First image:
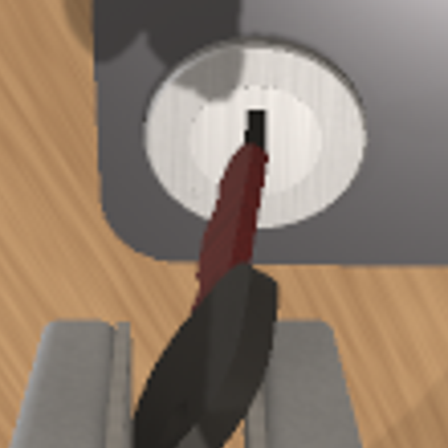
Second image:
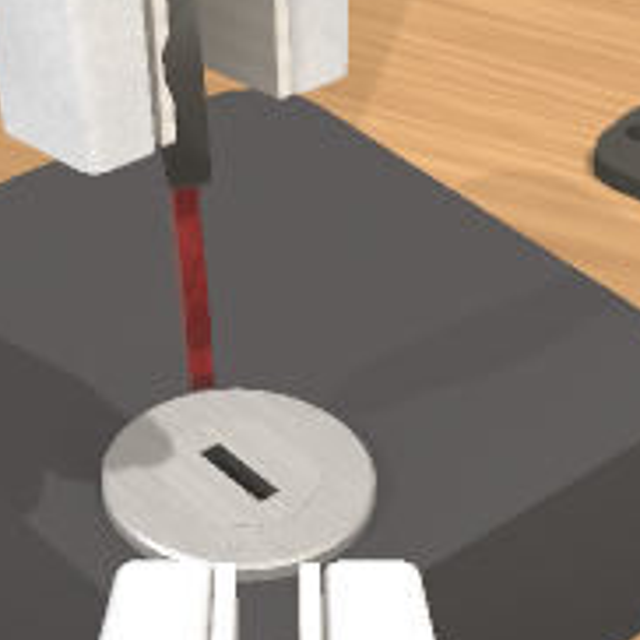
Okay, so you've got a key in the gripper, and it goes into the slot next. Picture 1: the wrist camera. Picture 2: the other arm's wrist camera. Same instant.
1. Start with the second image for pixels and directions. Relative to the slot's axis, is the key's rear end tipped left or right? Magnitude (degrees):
left, 4°
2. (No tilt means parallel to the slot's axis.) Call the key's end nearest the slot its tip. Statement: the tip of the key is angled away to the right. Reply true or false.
true
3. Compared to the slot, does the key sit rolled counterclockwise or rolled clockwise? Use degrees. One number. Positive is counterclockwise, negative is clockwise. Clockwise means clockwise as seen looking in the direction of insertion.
-32
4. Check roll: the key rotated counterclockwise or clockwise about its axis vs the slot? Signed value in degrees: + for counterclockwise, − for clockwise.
-32
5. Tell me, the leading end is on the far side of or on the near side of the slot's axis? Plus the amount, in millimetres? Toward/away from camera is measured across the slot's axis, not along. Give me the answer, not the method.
far side, 2 mm
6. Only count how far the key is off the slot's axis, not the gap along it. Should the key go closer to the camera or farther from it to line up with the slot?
Closer
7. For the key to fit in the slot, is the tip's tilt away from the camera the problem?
Yes
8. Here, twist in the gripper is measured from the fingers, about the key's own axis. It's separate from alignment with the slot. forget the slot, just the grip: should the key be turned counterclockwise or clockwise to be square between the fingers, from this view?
counterclockwise
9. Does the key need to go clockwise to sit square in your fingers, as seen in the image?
No
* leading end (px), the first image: (243, 157)
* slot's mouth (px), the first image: (255, 141)
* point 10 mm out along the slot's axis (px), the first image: (255, 197)
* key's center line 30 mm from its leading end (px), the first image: (204, 356)
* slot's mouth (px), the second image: (239, 472)
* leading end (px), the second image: (200, 379)
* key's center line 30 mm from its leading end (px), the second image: (173, 81)
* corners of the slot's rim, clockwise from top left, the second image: (198, 453), (218, 443), (280, 491), (259, 502)
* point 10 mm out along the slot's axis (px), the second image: (242, 380)
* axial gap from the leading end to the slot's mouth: 8 mm
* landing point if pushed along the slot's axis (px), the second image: (199, 456)
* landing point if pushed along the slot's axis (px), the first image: (243, 111)
